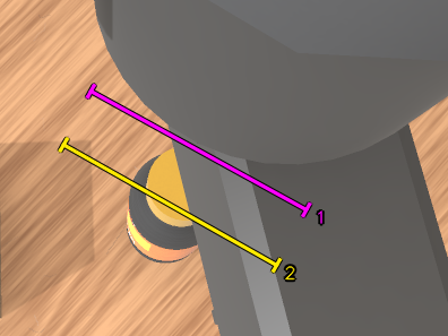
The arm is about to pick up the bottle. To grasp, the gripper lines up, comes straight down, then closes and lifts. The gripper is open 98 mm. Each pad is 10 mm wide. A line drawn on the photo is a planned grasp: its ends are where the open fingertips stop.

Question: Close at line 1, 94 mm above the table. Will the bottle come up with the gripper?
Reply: No.
